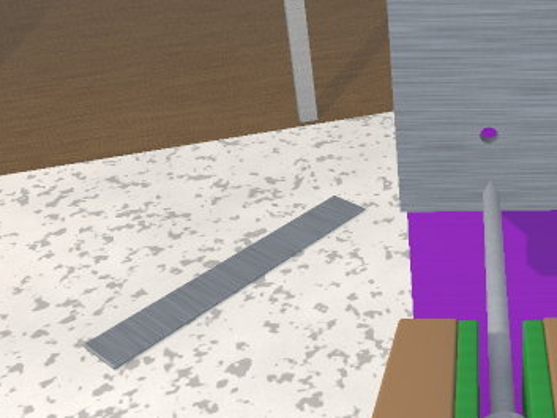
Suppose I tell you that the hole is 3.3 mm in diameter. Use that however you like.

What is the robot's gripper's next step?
It's lined up and straight, so push it straight in.

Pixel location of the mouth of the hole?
(488,135)

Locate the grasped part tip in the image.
(490,182)

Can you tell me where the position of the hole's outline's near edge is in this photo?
(488,127)

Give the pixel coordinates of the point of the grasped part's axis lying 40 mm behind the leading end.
(500,361)

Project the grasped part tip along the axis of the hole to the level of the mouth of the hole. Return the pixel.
(488,134)
